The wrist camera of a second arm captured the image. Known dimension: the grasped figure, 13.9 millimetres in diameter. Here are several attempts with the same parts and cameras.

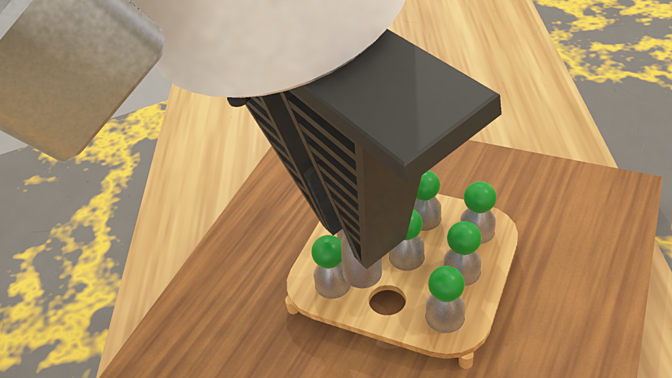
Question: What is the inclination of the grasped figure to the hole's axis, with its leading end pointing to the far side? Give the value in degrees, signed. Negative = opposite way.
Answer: 1

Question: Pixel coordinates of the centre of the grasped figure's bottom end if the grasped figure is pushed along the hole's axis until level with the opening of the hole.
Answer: (365, 305)

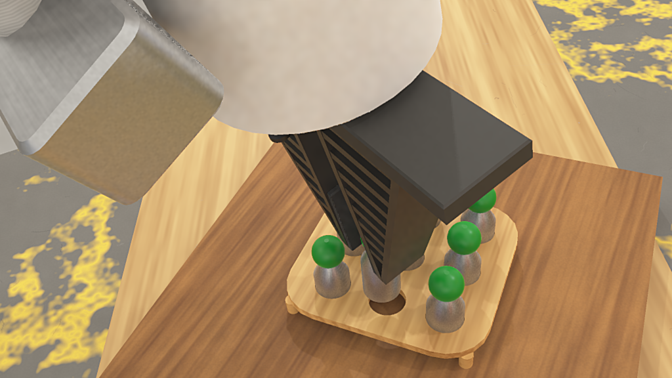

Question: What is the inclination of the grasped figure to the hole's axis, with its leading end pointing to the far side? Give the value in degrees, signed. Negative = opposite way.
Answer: 1

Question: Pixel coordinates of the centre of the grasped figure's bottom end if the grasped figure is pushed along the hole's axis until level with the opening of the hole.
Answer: (382, 302)

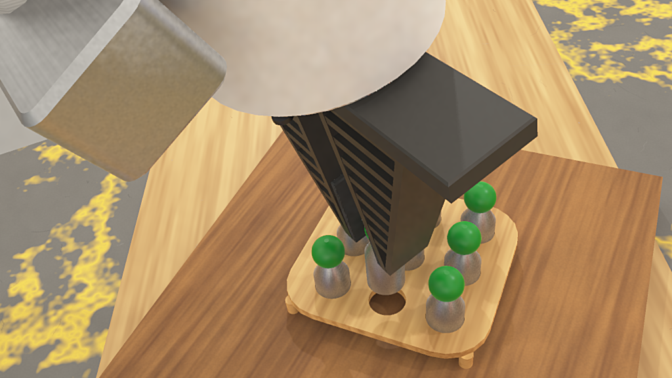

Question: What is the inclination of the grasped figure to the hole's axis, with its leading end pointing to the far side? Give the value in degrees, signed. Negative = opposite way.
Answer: 0

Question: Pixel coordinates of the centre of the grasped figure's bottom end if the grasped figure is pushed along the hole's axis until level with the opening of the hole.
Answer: (387, 299)

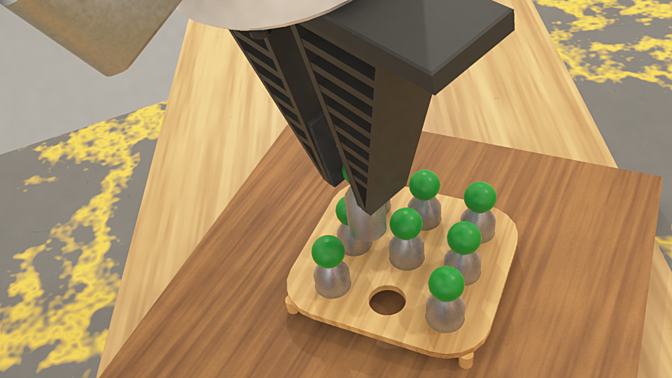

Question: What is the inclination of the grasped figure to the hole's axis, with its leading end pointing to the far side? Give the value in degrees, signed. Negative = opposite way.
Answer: -2

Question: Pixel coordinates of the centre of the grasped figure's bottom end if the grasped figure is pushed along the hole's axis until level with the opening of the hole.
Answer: (371, 274)

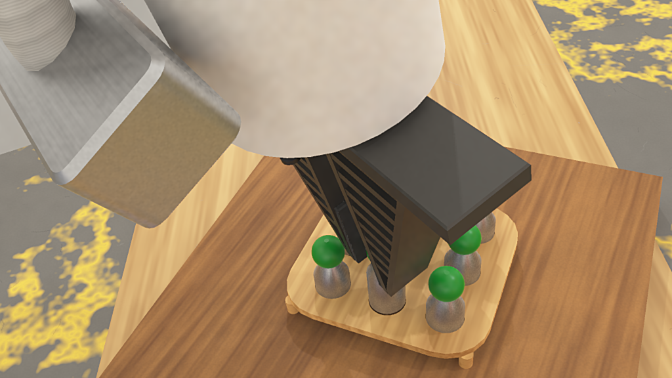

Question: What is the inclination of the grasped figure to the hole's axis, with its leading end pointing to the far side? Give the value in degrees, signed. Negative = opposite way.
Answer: 0

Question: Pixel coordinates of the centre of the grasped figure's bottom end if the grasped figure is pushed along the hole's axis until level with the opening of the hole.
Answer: (387, 299)

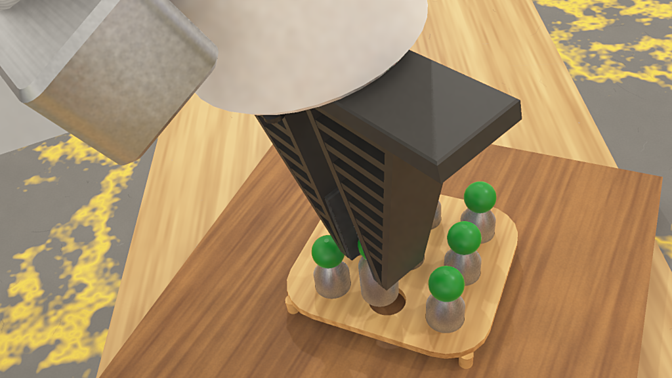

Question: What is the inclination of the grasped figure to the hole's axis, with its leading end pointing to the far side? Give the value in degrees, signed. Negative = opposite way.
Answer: 4

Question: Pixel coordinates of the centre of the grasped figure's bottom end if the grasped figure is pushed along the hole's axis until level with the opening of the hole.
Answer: (380, 303)

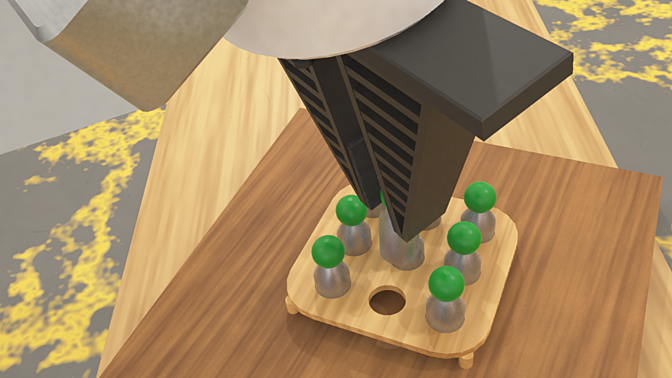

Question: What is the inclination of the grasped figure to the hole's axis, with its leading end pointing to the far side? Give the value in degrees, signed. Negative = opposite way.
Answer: 0

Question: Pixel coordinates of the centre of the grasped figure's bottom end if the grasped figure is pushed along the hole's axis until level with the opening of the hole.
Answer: (400, 290)

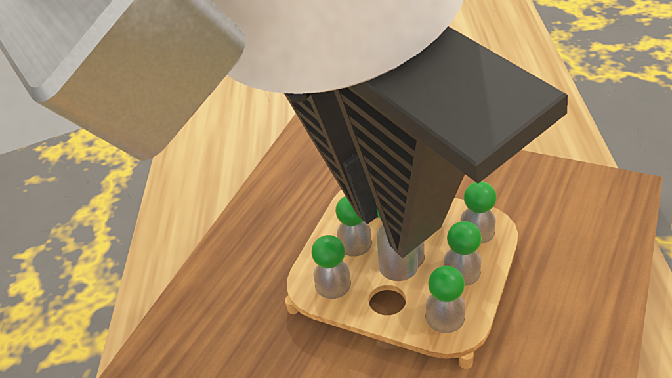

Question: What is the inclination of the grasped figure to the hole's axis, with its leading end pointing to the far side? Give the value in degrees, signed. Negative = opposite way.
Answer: -3

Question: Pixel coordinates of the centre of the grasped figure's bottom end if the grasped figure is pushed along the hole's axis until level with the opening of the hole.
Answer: (399, 299)
